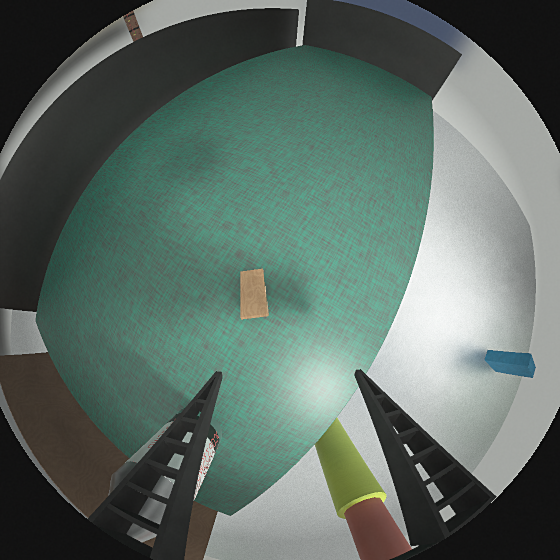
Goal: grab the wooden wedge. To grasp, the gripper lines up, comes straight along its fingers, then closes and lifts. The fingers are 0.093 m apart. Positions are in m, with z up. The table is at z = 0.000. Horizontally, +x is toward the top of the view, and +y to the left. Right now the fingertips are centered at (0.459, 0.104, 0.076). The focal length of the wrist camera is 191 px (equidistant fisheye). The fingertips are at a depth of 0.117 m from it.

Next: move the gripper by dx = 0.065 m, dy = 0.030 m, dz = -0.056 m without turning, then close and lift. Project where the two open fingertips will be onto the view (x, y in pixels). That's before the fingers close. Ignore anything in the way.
(208, 288) and (302, 290)

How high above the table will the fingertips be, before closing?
0.020 m

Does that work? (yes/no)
no
